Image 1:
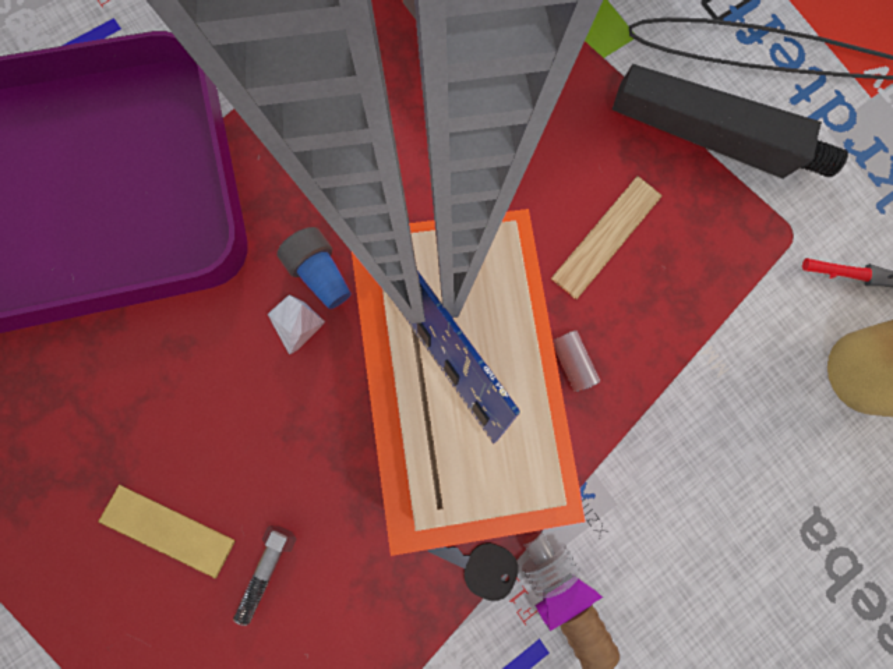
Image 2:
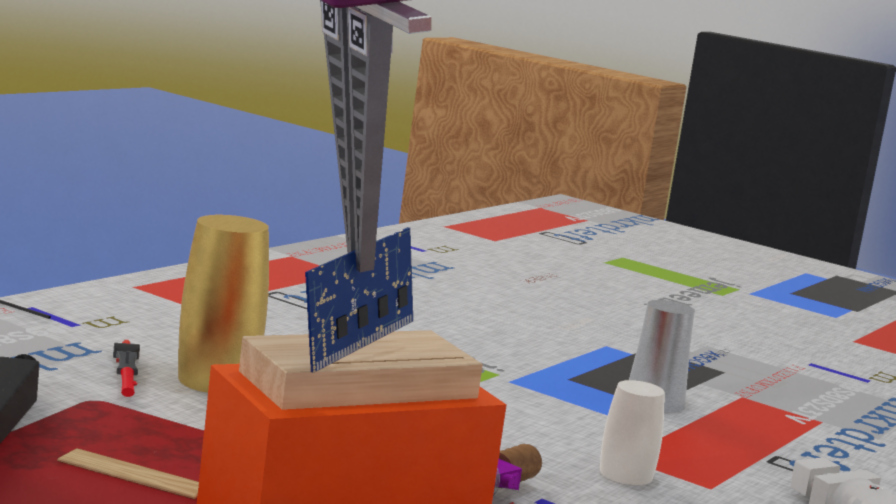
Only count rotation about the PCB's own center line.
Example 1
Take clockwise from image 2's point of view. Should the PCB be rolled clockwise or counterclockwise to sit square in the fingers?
clockwise
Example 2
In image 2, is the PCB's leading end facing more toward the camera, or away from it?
away
